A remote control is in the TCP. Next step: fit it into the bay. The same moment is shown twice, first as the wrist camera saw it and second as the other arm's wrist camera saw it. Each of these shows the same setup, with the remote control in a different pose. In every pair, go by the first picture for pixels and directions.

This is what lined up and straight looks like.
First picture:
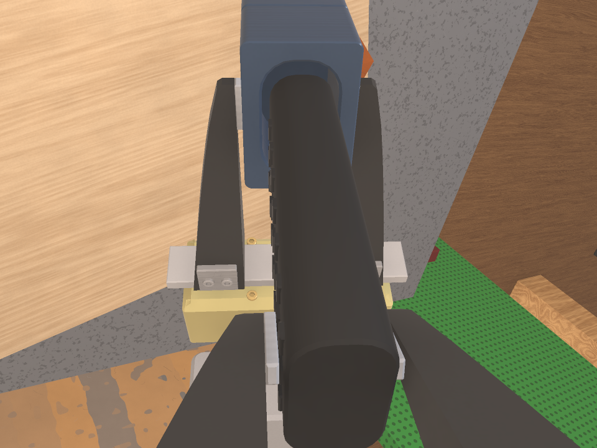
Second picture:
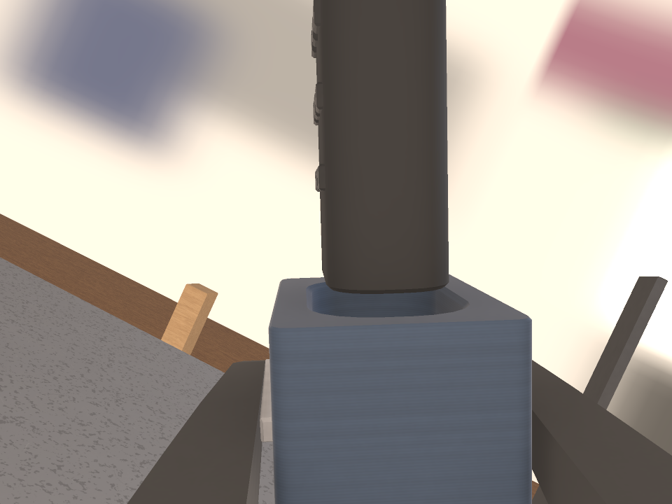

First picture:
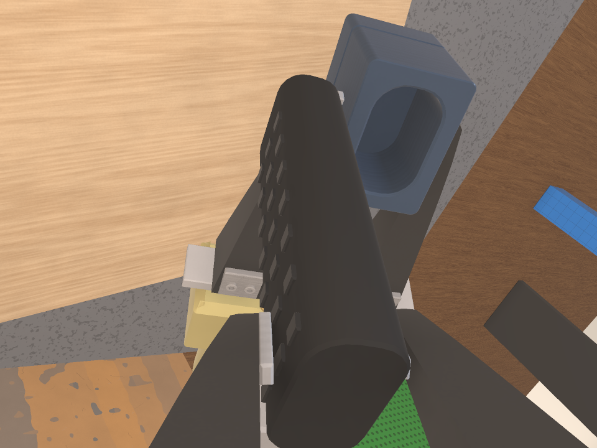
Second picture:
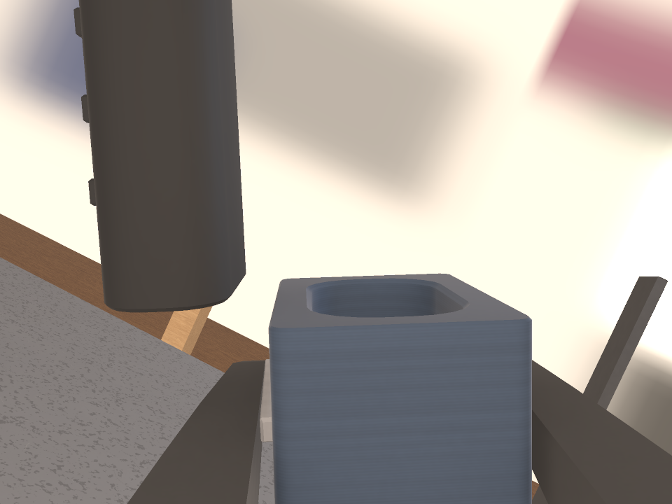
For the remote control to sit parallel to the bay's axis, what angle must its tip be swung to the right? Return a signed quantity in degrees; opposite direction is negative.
-2

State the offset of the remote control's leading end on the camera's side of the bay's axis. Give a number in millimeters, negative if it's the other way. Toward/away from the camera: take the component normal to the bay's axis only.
19.1

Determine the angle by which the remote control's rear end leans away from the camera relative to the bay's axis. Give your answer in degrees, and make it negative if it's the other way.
2

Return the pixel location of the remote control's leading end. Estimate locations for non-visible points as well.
(298, 126)

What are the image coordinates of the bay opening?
(396, 144)

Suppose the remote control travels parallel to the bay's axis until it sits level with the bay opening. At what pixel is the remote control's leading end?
(297, 123)

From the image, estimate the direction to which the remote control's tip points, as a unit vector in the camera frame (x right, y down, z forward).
[-0.07, -0.63, 0.77]
